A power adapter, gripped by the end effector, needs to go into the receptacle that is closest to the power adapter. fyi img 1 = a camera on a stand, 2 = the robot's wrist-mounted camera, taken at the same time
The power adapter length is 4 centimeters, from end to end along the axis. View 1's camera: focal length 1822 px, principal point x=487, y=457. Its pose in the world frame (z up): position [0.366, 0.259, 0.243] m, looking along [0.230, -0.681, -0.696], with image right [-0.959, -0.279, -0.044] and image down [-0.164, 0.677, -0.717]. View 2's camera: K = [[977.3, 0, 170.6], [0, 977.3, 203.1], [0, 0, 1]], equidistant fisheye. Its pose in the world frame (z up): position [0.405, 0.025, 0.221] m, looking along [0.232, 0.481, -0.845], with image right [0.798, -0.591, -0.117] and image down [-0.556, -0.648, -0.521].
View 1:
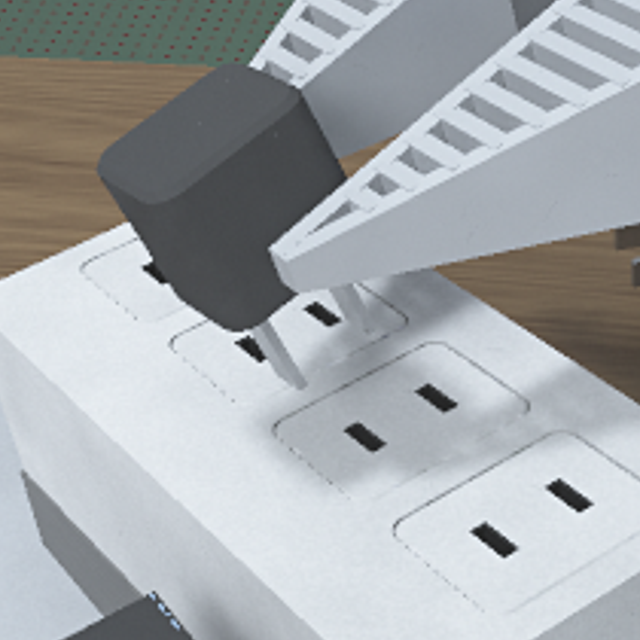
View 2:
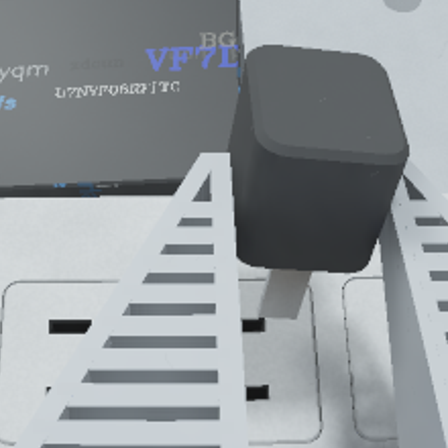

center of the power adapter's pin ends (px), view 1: x=328, y=353
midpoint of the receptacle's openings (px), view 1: x=401, y=417
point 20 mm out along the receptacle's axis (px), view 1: x=380, y=302
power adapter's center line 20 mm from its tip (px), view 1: x=263, y=244
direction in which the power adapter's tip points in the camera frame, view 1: [0.37, 0.69, 0.62]
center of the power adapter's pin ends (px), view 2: x=273, y=286
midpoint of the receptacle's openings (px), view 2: x=245, y=358
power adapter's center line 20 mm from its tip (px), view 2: x=298, y=199
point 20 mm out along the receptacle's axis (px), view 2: x=253, y=309
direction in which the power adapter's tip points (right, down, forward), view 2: [-0.12, 0.71, 0.69]
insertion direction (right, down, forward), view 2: [0.01, 0.53, 0.85]
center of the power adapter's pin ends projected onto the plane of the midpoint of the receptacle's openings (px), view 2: x=267, y=320
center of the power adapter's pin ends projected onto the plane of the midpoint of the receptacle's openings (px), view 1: x=343, y=427
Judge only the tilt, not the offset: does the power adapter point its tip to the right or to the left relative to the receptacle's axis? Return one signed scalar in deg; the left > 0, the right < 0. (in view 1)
-16
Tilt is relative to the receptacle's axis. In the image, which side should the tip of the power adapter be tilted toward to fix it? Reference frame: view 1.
Left
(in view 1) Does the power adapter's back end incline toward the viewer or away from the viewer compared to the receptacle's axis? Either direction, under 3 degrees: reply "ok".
ok
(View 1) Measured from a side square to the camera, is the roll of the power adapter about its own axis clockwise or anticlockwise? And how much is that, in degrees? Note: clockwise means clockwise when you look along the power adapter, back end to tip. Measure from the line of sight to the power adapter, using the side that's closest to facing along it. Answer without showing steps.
16 degrees anticlockwise
